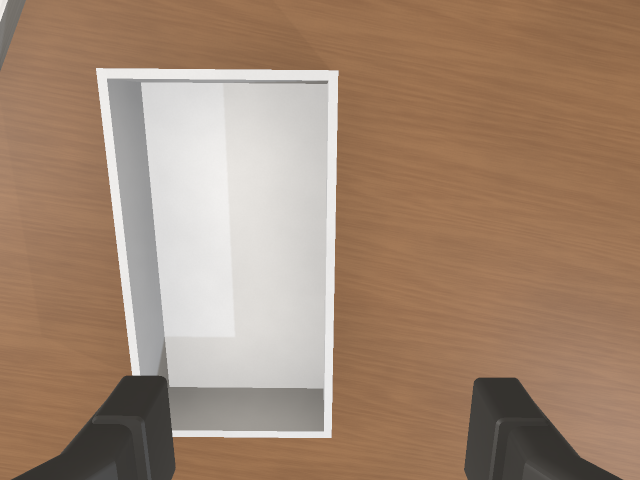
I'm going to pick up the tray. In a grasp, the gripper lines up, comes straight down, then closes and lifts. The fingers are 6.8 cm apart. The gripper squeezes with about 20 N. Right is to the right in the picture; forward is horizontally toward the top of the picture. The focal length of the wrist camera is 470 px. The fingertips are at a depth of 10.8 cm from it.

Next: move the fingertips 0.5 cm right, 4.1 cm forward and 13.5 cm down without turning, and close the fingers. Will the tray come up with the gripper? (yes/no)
yes
